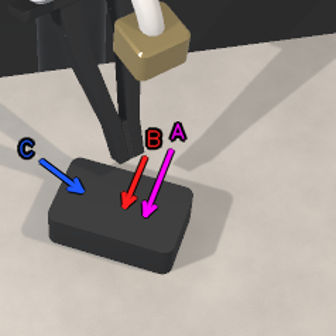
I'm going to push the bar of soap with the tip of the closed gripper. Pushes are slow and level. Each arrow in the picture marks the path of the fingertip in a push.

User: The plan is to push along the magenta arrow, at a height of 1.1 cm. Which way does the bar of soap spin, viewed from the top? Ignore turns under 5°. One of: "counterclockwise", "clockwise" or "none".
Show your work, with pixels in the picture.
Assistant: The push goes from (171, 150) to (145, 215).
In the picture, it goes mostly down.
The center of mass is at (120, 215).
The push's line passes right of the center of mass.
Pushing down, right of the center of mass, turns it clockwise.
Answer: clockwise
